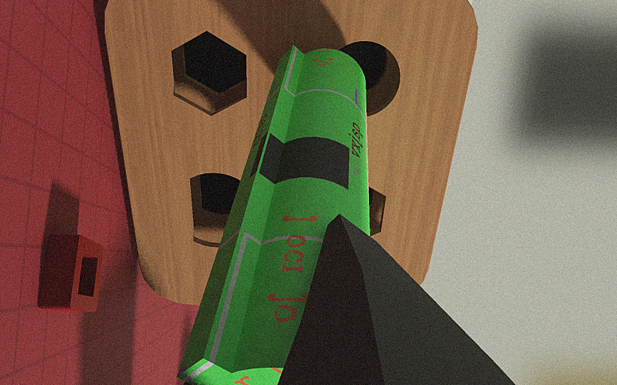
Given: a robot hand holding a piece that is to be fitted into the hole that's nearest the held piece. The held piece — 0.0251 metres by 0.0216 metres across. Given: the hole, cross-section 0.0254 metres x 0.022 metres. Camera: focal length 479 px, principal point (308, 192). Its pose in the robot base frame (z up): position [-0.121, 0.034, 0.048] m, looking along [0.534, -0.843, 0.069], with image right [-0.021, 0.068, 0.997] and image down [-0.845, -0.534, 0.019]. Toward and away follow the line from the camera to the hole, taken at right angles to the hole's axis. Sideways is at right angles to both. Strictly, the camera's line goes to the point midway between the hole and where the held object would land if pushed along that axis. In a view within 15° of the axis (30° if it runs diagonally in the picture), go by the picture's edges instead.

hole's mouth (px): (361, 80)
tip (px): (326, 86)
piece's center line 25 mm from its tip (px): (320, 133)
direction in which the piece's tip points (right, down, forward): [0.08, -0.61, 0.78]
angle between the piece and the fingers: 11.5°
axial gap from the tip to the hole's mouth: 0.4 cm
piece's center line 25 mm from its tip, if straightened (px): (335, 119)
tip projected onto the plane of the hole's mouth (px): (324, 82)
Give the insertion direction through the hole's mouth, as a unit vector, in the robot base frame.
[0.88, -0.48, 0.00]
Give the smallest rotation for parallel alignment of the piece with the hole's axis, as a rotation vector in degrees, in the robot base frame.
[3, 6, -9]
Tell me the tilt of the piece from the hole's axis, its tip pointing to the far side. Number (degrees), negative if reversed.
-5.1
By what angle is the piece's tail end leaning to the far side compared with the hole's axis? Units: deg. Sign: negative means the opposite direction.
+5.1
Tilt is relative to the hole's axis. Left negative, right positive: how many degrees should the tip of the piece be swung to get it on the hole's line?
-10.4°
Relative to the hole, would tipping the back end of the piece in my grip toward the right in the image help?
Yes
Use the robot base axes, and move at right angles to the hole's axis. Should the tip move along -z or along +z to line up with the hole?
+z
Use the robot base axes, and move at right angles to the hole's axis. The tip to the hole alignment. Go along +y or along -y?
+y
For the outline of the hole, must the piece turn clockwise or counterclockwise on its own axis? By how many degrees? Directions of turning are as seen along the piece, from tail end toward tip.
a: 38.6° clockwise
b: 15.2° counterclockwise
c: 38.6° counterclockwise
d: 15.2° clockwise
c
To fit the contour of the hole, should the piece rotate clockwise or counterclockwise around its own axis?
counterclockwise
